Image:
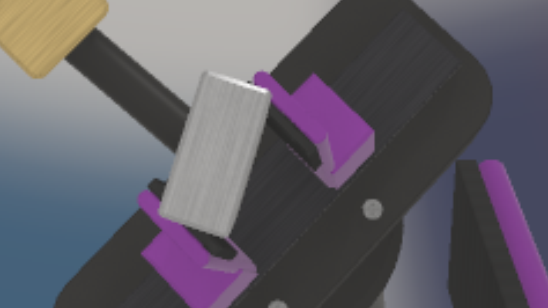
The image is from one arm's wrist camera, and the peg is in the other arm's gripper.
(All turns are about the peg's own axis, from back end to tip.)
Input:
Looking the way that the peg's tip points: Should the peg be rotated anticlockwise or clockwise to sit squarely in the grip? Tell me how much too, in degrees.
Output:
26.9° anticlockwise

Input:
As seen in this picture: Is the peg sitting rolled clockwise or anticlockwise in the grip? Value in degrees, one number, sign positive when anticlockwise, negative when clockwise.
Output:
26.9
